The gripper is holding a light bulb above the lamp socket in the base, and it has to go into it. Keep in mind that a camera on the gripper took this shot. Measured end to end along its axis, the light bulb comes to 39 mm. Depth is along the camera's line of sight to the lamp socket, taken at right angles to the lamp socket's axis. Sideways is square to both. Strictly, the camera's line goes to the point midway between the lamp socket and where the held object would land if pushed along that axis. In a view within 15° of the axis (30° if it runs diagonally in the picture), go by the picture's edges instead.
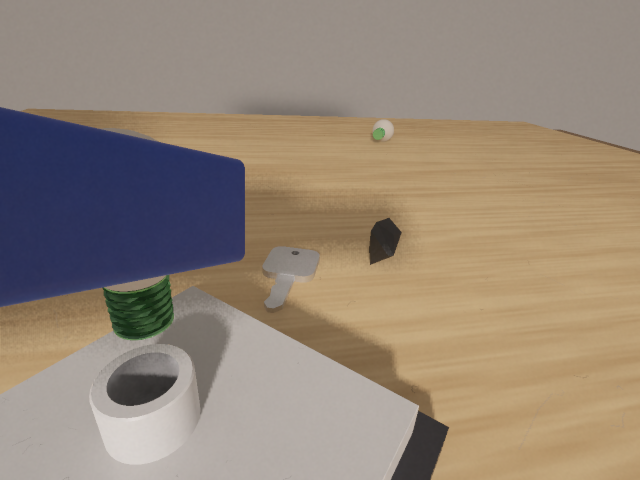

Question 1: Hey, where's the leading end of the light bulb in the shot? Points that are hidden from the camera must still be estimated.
[144, 322]
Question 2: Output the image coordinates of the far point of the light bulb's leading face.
[141, 306]
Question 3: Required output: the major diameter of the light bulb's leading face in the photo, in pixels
63 px
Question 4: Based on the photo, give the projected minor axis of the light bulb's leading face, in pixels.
33 px
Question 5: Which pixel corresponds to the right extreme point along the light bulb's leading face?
[173, 314]
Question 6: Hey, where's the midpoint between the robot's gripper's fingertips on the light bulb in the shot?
[144, 209]
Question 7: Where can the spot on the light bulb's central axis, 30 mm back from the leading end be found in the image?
[118, 185]
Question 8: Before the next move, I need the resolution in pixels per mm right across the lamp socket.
5.8
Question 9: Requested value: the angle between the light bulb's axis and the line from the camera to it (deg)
52.9 deg
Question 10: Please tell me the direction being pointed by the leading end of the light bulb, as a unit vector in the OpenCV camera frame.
[-0.07, 0.90, 0.44]
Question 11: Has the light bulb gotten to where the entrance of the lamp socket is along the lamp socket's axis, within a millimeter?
no
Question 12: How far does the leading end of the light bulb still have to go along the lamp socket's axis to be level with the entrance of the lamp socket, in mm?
7.6 mm
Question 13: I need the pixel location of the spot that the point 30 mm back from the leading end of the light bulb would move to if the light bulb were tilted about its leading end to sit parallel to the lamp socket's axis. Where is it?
[115, 186]
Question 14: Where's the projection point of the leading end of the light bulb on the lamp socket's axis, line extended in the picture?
[137, 348]
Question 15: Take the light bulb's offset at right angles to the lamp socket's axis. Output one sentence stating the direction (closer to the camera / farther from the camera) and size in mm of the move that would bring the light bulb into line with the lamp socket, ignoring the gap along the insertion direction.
Move it 7.4 mm closer to the camera.
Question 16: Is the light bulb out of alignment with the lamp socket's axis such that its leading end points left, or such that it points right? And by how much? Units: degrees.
left, 0.8 deg
